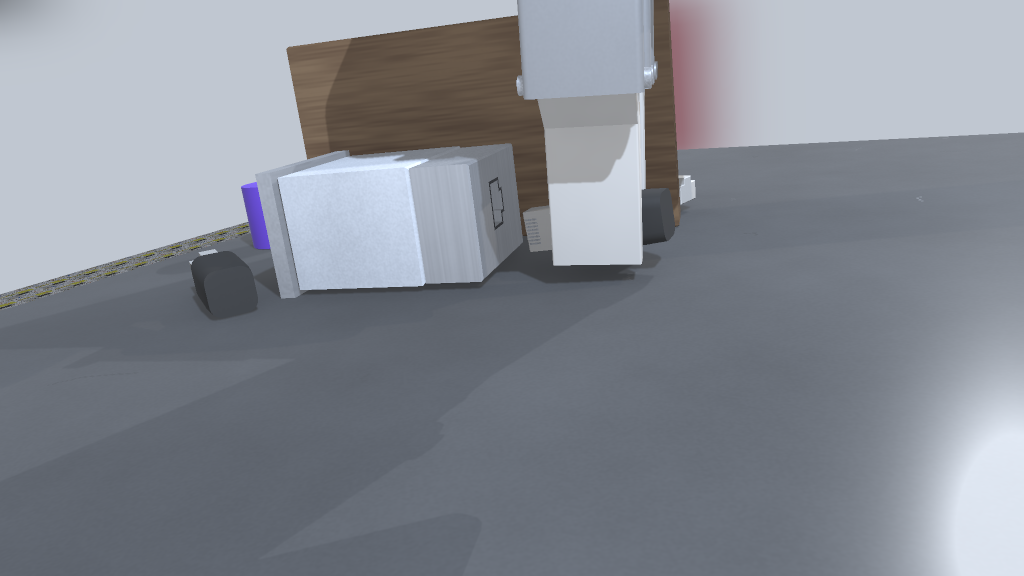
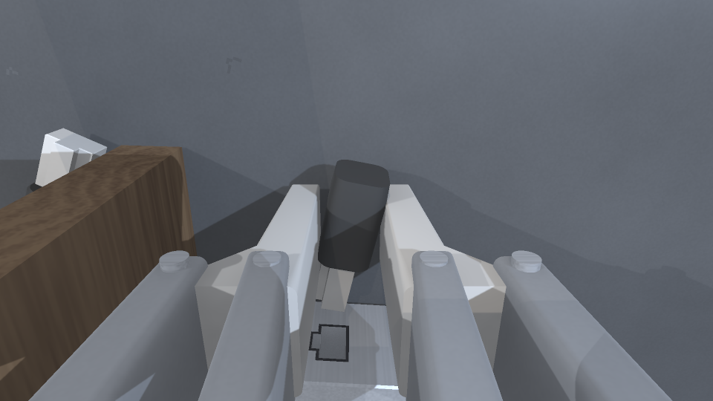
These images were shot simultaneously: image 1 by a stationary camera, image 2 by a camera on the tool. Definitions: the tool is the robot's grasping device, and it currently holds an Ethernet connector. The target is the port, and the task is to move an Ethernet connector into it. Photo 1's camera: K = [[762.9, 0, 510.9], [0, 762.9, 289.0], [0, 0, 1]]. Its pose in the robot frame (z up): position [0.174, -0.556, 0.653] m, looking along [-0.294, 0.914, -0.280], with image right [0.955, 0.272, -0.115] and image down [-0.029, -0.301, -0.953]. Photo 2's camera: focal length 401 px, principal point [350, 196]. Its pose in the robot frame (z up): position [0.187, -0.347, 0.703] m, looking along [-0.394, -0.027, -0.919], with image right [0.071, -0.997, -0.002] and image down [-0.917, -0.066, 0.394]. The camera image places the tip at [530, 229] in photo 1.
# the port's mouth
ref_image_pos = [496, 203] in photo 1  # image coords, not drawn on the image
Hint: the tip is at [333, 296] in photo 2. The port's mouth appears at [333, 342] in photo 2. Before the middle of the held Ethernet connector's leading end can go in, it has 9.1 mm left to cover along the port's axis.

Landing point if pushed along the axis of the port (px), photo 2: [331, 321]
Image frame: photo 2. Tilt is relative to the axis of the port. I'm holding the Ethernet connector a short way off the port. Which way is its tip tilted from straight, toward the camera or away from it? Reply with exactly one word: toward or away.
away
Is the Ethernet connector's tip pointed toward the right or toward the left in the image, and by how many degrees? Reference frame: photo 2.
Toward the left, 7°
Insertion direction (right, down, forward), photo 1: [-0.96, 0.03, 0.29]
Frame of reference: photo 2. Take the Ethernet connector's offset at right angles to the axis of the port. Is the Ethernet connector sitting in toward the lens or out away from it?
out
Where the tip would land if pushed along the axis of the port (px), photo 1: [500, 231]
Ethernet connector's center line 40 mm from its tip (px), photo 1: [666, 214]
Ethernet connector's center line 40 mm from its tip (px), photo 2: [362, 173]
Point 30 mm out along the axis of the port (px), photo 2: [339, 249]
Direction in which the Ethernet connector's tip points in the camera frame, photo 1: [-0.90, 0.07, 0.43]
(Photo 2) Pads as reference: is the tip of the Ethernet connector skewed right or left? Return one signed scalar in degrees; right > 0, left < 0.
-11
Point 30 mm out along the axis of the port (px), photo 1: [599, 196]
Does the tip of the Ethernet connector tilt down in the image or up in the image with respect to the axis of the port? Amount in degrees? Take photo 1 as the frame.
Down, 3 degrees
